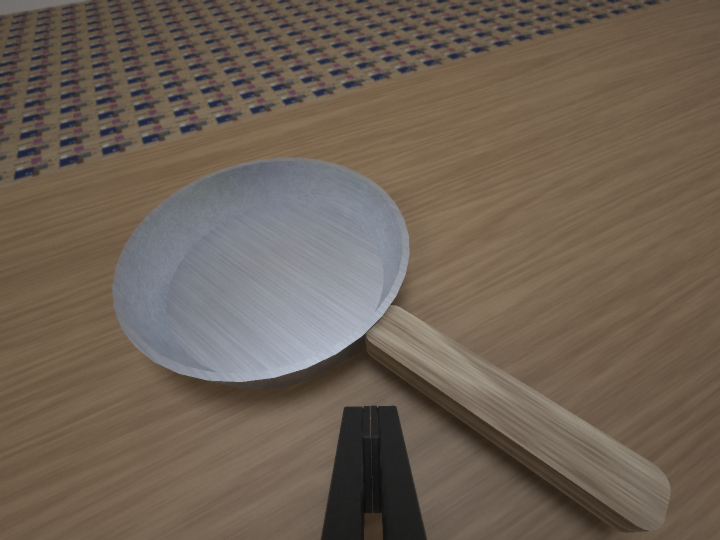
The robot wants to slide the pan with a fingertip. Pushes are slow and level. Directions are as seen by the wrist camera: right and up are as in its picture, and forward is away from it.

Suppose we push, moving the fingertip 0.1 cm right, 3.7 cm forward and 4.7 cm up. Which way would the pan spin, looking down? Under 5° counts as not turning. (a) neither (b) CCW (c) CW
b

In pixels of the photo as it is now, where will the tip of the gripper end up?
(371, 300)

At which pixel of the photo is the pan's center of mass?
(286, 276)
